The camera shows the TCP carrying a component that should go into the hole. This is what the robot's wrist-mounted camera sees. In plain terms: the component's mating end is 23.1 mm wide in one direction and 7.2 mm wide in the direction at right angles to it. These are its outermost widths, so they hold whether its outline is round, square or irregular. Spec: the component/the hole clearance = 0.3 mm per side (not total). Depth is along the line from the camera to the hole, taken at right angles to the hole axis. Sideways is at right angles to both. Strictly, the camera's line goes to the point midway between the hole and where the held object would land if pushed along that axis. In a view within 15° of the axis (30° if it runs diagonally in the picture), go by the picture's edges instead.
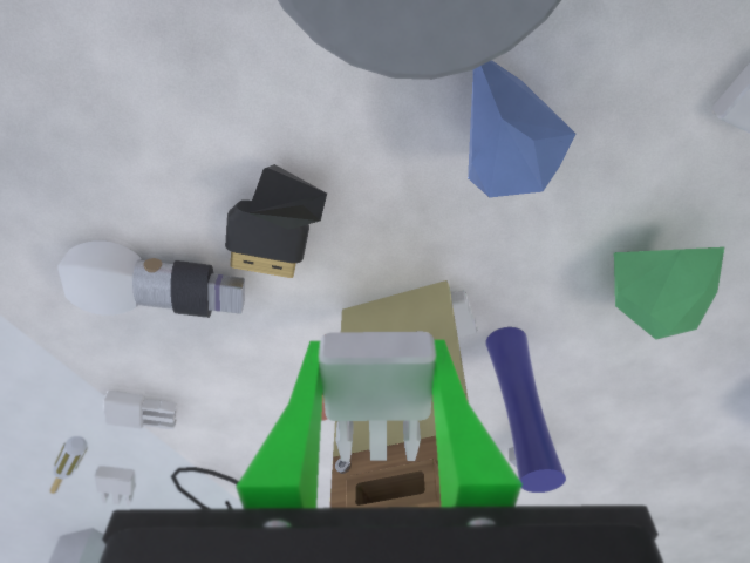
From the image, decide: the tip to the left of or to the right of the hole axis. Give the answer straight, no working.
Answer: right
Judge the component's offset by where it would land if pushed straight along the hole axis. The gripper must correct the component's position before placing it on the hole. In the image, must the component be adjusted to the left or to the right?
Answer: To the left
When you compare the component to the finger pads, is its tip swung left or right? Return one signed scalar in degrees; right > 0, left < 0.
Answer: 0
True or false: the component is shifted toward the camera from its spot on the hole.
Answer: True
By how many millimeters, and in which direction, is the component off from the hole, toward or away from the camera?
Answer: 5.6 mm toward the camera
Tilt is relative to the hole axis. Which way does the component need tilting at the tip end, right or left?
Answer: Right
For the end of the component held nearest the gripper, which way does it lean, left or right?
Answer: right
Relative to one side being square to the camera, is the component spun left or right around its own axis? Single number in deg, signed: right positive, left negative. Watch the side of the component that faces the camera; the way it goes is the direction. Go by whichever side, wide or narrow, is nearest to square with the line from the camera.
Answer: 0
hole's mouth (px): [389, 488]
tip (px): [378, 450]
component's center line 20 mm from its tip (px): [377, 406]
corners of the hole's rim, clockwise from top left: [355, 483], [423, 470], [425, 493], [355, 506]
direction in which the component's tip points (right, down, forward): [0.01, 0.77, 0.64]
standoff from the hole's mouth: 26.8 mm
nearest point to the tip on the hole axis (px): [358, 445]
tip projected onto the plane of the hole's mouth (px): [407, 493]
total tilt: 20°
